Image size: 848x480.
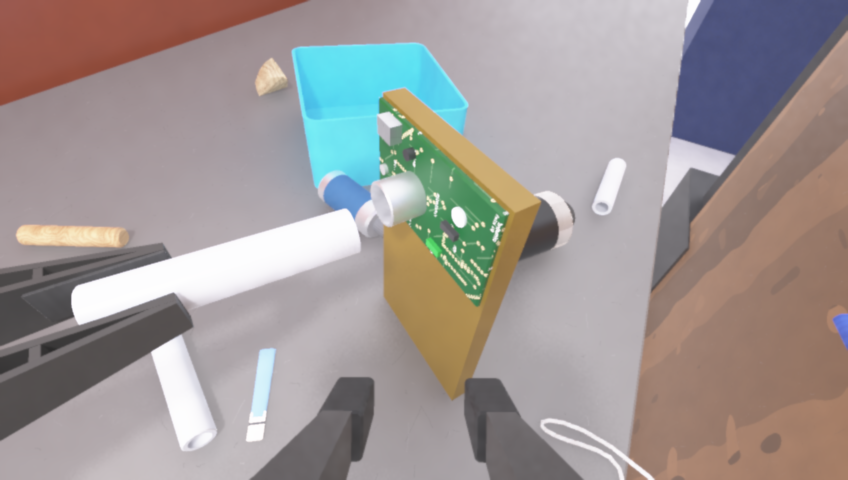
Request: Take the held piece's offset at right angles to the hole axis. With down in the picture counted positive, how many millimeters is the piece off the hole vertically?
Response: 5.6 mm

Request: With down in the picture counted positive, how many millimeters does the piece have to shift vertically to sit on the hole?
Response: -5.6 mm

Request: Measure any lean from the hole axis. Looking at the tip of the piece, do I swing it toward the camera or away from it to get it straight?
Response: Away

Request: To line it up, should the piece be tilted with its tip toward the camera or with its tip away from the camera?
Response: Tilt it 2° with its tip away from the camera.

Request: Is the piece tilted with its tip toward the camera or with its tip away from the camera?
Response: It's tilted 2° with its tip toward the camera.

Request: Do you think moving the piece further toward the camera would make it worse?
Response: Yes

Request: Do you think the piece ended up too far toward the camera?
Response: Yes

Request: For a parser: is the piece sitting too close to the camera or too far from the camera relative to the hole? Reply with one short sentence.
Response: It is too close to the camera.

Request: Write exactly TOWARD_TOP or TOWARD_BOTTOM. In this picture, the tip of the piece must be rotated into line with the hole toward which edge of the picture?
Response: TOWARD_TOP

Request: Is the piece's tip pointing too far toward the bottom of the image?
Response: Yes
